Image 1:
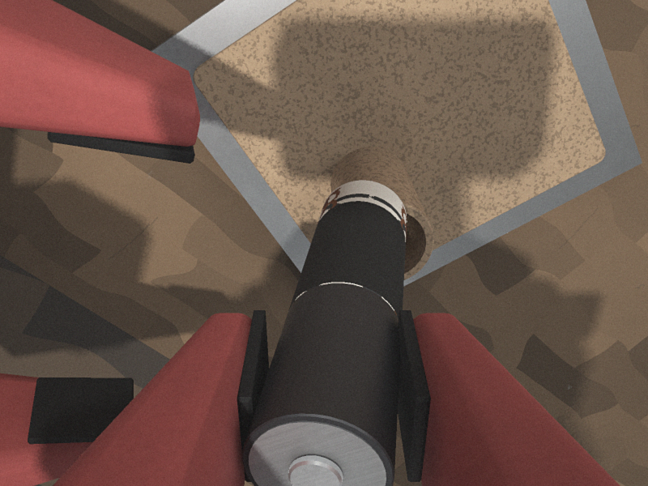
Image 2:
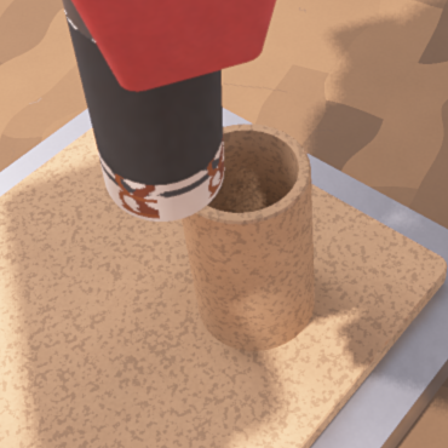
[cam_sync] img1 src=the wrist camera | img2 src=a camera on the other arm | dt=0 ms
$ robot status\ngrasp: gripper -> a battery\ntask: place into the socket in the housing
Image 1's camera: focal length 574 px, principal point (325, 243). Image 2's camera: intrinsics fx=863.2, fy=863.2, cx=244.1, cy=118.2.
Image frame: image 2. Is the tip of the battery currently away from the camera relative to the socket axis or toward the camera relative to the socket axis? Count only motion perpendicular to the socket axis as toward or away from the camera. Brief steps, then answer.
Image 2: tip at (164, 170), socket at (242, 169)
Image 1: tip at (363, 218), socket at (386, 245)
Let g be the gap along the axis, d the offset away from image 2's camera, and s the offset to the right in image 2
s ≈ -12.4 mm
In image 2 it looks 1.1 mm out along the axis: 0.69 g + 0.72 d + 0.04 s = 1.1
In image 1 it looks -3.1 mm across the axis (right is positive): 0.9 d - 0.44 s = -3.1
Solving: g = 12.2 mm, d = -9.5 mm
Answer: Toward
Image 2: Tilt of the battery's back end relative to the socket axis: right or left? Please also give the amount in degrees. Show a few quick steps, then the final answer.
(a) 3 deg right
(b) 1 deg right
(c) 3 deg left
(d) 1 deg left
Tip at (164, 170)
10 mm back along its center line: (159, 132)
If it were straight, that would be at (155, 123)
The difference has a component of 3.3 px right
At about 6.95 px/mm, that's 3.3 / 6.95 = 0.5 mm
Its back end leans asin(0.5 / 10) = 3° that way, so its tip points left
Answer: a
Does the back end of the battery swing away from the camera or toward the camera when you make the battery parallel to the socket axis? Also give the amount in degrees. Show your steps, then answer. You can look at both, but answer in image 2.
If it were straight, the battery would be seen about 44° from end-on
It's seen about 34° from end-on
Its back end leans 44 - 34 = 10° toward the camera, so its tip points away from the camera
Answer: Away, 10 deg
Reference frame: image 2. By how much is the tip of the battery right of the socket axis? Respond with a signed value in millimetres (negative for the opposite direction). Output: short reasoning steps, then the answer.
Tip at (164, 170), socket at (242, 169)
Gap along the axis ≈ 12.5 mm
Pushed straight in, it lands at (175, 223)
Its miss has a component of 74.4 px left
Scale that way ≈ 5.98 px/mm
Offset = 74.4 / 5.98 = 12.4 mm
Answer: -12.4
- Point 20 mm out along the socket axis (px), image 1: (399, 291)
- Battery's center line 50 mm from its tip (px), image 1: (333, 382)
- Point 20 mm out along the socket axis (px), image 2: (232, 81)
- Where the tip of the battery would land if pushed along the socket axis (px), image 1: (358, 194)
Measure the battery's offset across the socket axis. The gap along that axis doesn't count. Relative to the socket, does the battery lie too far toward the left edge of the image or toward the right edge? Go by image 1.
It lies too far toward the left edge.
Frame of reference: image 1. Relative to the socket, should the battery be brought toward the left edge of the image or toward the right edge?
It should be brought toward the right edge.
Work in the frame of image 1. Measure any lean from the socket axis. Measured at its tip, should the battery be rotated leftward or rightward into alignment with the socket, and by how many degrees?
Leftward, 11°
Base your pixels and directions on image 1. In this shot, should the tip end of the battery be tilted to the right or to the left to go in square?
It should be tilted to the left.
